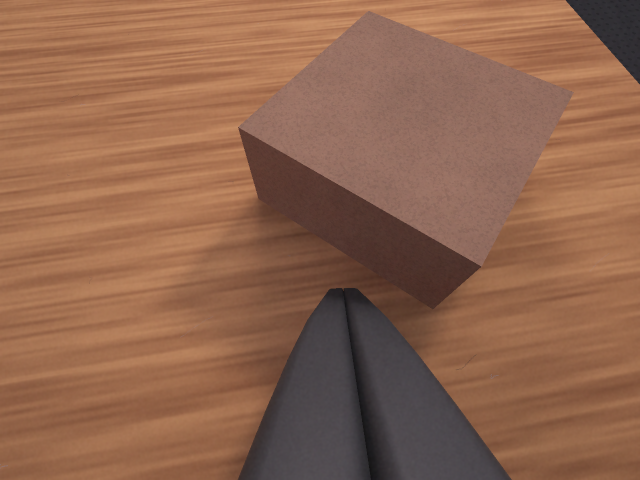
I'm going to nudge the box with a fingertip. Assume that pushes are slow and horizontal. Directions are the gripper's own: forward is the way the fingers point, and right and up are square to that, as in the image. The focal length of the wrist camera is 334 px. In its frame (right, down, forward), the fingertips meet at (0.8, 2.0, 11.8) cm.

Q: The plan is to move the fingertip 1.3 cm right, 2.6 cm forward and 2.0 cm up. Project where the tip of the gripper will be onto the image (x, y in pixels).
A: (372, 216)

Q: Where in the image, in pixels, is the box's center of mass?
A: (398, 151)

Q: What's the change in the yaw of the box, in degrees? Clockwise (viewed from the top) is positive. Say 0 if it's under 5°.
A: 0
